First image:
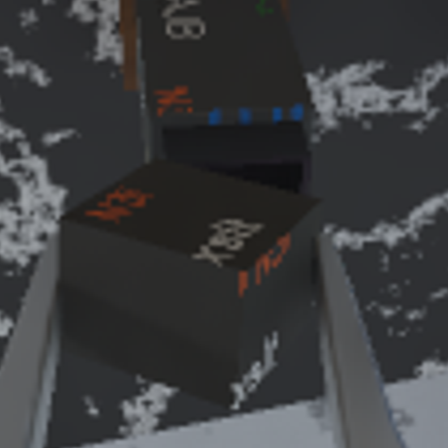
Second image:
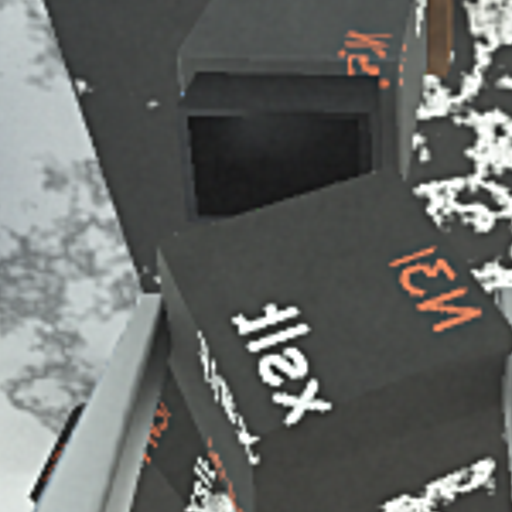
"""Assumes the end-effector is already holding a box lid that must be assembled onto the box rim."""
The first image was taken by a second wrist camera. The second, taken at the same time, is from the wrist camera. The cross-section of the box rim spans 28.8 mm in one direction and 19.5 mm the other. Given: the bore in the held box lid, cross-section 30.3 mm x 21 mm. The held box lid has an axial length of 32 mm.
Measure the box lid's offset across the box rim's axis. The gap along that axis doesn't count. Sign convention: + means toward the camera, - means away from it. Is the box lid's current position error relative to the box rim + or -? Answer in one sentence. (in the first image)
The error is +.
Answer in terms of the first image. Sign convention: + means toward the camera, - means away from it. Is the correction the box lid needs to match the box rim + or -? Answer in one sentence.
The correction is -.
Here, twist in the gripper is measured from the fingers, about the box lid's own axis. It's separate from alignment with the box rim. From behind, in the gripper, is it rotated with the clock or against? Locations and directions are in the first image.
with
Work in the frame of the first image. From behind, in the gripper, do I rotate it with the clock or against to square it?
against
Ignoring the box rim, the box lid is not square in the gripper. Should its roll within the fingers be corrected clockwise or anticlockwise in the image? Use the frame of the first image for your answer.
Anticlockwise
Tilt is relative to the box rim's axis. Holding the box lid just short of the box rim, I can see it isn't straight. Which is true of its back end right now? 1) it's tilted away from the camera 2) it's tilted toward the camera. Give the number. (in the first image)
2
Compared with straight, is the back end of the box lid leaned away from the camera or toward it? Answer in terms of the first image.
Toward the camera
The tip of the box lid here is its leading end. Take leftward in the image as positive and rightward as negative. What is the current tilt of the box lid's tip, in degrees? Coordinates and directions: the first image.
-29°
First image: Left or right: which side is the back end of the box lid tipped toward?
Left
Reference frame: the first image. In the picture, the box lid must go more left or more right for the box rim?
More right
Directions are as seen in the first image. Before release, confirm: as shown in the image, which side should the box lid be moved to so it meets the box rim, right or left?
Right
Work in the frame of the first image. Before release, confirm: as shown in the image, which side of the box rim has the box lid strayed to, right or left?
Left
